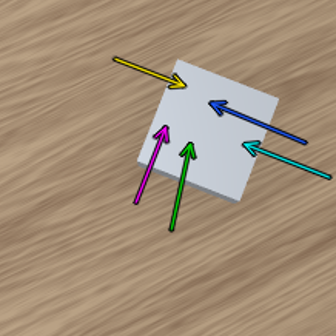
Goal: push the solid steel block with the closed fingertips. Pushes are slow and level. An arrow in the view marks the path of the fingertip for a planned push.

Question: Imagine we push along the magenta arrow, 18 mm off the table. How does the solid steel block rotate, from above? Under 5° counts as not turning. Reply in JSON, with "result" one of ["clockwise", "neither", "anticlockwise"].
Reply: {"result": "clockwise"}
